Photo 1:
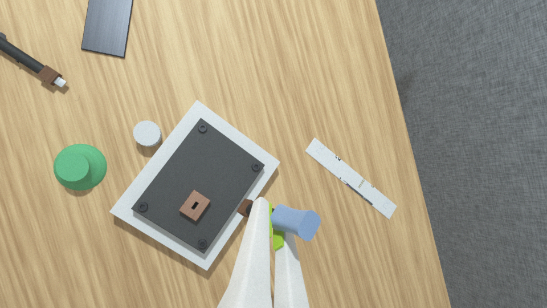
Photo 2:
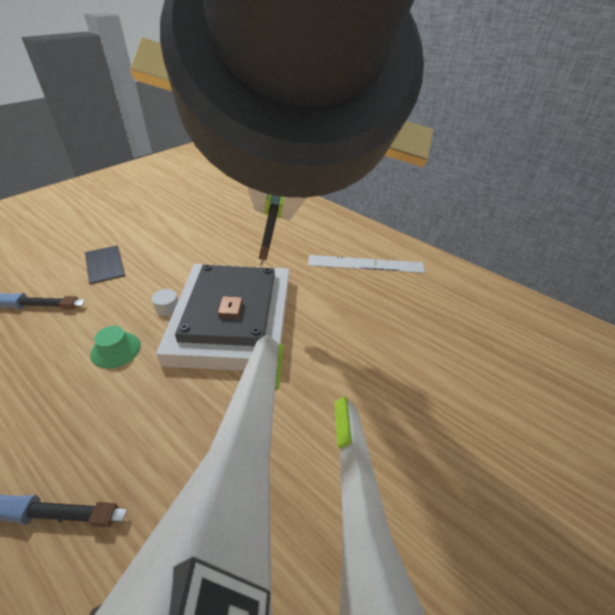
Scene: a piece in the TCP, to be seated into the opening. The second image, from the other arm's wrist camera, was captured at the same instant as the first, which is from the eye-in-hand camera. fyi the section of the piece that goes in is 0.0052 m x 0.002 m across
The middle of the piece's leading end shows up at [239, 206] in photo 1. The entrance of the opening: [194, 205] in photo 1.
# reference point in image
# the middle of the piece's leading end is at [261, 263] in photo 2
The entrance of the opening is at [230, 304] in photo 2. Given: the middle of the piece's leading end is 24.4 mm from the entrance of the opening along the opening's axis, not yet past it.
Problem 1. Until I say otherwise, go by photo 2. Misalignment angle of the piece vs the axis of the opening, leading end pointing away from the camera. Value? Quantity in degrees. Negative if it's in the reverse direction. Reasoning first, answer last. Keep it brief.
Leading end at [261, 263]
30 mm back along its center line: [270, 224]
If it were straight, that would be at [259, 226]
The difference has a component of 2.4 px away from the camera
At about 0.82 px/mm, that's 2.4 / 0.82 = 2.9 mm
Its rear end leans asin(2.9 / 30) = 6° that way, so its leading end points toward the camera
Answer: -6
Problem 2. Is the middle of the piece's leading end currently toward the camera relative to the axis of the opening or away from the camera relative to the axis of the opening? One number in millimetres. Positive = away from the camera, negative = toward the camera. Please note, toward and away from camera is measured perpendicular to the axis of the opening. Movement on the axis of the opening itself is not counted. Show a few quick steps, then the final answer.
Leading end at [261, 263], opening at [230, 304]
Gap along the axis ≈ 24.4 mm
Pushed straight in, it lands at [263, 290]
Its miss has a component of 11.1 px away from the camera
Scale that way ≈ 0.91 px/mm
Offset = 11.1 / 0.91 = 12.2 mm
Answer: 12.2
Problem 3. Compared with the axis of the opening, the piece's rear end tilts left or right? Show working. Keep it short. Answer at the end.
Leading end at [261, 263]
30 mm back along its center line: [270, 224]
If it were straight, that would be at [259, 226]
The difference has a component of 11.4 px right
At about 1.55 px/mm, that's 11.4 / 1.55 = 7.4 mm
Its rear end leans asin(7.4 / 30) = 14° that way, so its leading end points left
Answer: right
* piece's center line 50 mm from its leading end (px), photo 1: [283, 218]
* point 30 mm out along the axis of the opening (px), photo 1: [195, 212]
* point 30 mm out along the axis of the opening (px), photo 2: [225, 271]
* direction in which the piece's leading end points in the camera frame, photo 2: [-0.26, 0.80, 0.54]
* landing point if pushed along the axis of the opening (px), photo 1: [234, 201]
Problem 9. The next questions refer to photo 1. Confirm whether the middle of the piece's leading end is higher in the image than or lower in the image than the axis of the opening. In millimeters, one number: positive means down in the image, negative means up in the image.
-1.7
